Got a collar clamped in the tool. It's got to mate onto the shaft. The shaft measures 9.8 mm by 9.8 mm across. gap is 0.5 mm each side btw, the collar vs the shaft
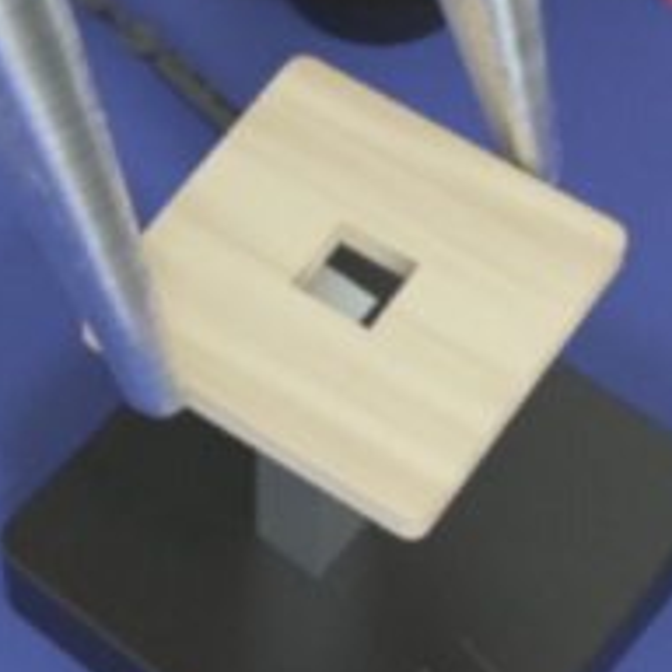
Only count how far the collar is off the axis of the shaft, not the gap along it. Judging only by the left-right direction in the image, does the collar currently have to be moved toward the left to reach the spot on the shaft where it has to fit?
Yes
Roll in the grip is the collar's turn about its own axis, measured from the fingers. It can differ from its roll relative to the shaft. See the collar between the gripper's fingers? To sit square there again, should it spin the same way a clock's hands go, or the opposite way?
It should spin the same way as a clock's hands, by 18°.
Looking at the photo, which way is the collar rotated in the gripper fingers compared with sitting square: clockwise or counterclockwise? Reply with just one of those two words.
counterclockwise
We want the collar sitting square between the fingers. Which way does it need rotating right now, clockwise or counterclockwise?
It needs rotating clockwise, by 18°.
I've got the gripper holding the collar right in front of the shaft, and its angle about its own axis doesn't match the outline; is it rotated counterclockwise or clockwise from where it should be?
It's rotated 5° counterclockwise from where it should be.
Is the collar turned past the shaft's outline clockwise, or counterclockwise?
counterclockwise
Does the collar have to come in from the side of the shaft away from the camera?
Yes
